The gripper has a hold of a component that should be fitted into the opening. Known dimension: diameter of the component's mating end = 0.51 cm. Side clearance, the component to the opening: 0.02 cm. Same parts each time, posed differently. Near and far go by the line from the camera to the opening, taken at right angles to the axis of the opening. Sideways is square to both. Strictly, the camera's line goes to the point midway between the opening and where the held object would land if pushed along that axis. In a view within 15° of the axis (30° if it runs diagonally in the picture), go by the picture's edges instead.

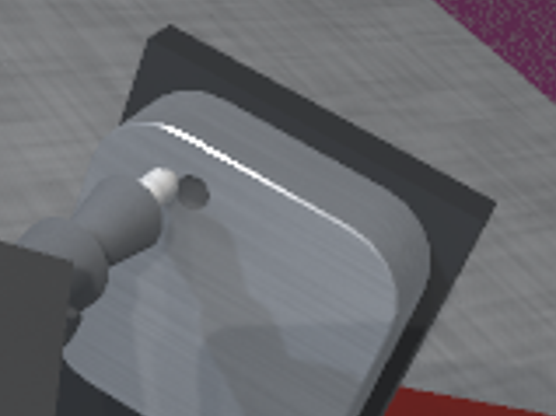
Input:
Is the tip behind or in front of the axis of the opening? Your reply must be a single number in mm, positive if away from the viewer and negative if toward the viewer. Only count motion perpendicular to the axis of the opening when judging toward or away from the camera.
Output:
2

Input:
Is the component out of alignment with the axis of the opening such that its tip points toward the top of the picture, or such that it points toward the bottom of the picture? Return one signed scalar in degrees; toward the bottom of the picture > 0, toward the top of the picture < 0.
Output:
0
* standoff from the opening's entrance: 0 mm

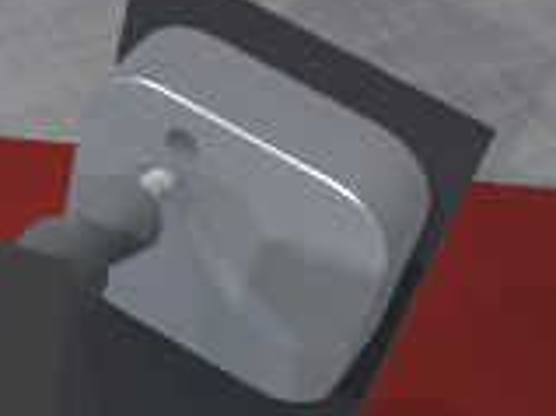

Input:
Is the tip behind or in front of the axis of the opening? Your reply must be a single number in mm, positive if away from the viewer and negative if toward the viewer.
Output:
4
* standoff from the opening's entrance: 3 mm

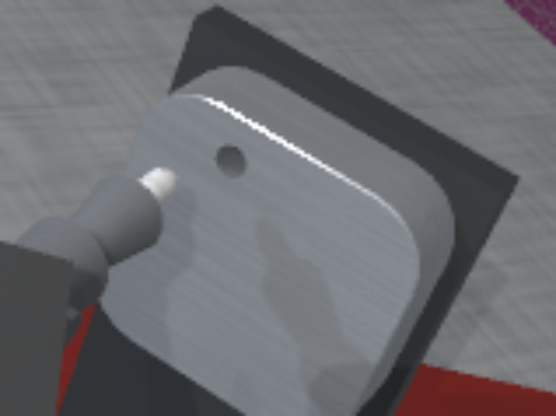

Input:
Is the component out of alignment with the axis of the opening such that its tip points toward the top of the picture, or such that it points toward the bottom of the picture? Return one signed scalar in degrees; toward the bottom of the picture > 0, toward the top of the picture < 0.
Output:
-3
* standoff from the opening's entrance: 17 mm

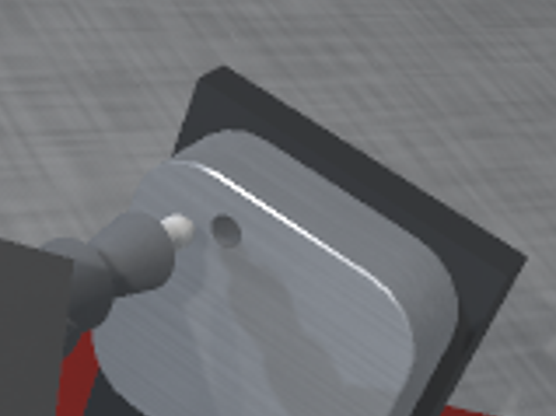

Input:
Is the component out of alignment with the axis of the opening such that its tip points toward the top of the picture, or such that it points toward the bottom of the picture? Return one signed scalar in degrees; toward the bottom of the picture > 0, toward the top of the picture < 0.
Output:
4
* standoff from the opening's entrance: 7 mm

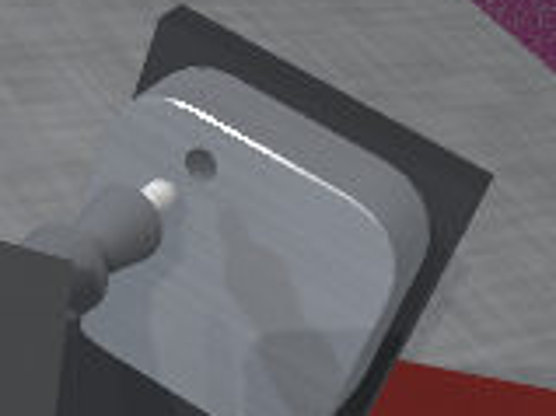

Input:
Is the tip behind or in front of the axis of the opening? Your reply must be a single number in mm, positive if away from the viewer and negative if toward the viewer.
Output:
0

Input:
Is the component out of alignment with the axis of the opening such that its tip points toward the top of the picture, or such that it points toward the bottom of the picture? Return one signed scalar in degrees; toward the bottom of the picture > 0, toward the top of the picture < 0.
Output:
1
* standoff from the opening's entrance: 11 mm

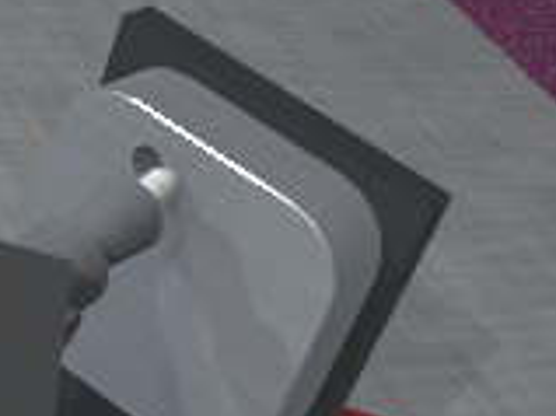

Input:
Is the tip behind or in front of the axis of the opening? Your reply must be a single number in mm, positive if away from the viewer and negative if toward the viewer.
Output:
-3

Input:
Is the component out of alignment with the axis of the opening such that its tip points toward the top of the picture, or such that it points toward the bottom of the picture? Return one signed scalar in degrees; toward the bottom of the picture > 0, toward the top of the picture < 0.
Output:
-7
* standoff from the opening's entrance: 0 mm

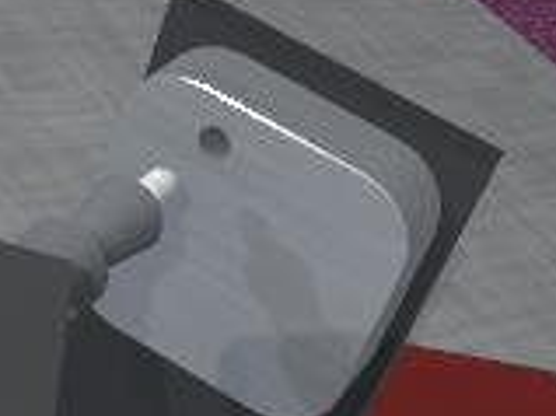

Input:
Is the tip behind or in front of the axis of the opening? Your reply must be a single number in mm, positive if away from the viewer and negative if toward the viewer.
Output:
0

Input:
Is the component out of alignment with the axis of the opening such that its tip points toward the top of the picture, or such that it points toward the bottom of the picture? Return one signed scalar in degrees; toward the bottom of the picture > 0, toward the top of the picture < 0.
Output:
0
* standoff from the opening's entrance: 15 mm

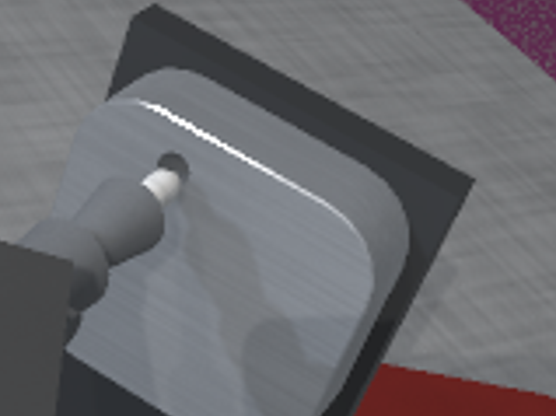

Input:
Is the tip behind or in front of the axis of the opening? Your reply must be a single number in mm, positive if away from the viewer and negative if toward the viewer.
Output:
-1

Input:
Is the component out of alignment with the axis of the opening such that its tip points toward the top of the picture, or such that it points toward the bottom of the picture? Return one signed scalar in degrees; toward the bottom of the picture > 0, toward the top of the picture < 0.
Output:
0
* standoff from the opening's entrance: 3 mm
